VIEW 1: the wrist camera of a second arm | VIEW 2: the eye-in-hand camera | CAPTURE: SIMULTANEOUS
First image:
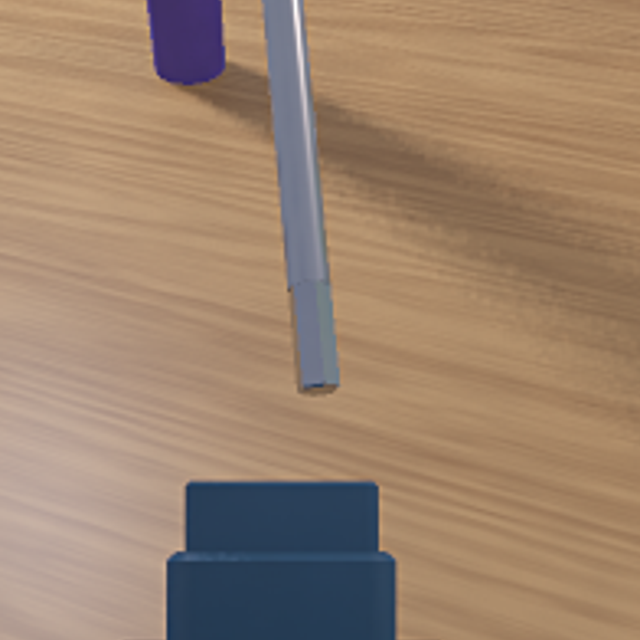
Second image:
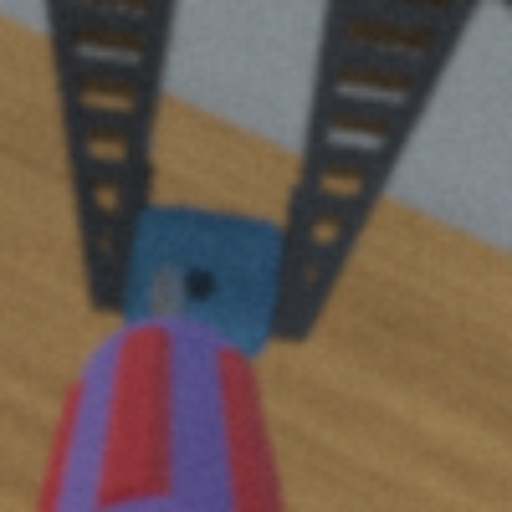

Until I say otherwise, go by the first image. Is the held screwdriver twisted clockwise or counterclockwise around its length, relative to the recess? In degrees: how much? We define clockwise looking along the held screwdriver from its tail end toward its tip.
Hard to tell from this view: somewhere between 34° clockwise and 0°. A closer look or another angle would help.
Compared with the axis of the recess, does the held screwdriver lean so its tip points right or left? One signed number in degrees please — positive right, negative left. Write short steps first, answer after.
Tip at [318, 391]
30 mm back along its center line: [291, 94]
If it were straight, that would be at [317, 74]
The difference has a component of 26.4 px left
At about 10.39 px/mm, that's 26.4 / 10.39 = 2.5 mm
Its tail end leans asin(2.5 / 30) = 5° that way, so its tip points right
=> 5
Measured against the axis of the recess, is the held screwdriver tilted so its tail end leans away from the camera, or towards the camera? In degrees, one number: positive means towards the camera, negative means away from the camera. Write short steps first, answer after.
Tip at [318, 391]
30 mm back along its center line: [291, 94]
If it were straight, that would be at [317, 74]
The difference has a component of 16.1 px away from the camera
At about 4.29 px/mm, that's 16.1 / 4.29 = 3.8 mm
Its tail end leans asin(3.8 / 30) = 7° that way, so its tip points towards the camera
=> -7
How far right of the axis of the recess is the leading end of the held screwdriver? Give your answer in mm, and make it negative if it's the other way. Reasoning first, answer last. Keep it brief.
Tip at [318, 391], recess at [281, 485]
Gap along the axis ≈ 8.5 mm
Pushed straight in, it lands at [319, 484]
Its miss has a component of 37.6 px right
Scale that way ≈ 10.92 px/mm
Offset = 37.6 / 10.92 = 3.4 mm
=> 3.4
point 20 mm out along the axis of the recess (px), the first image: [281, 270]
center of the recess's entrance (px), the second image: [199, 284]
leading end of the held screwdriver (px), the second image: [169, 279]
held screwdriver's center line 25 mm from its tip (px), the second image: [168, 320]
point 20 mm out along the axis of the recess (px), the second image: [191, 293]
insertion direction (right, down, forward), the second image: [0.06, -0.04, 1.00]
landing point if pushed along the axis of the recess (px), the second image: [173, 275]
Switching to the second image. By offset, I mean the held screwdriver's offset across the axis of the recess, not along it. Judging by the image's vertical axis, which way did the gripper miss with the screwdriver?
Up
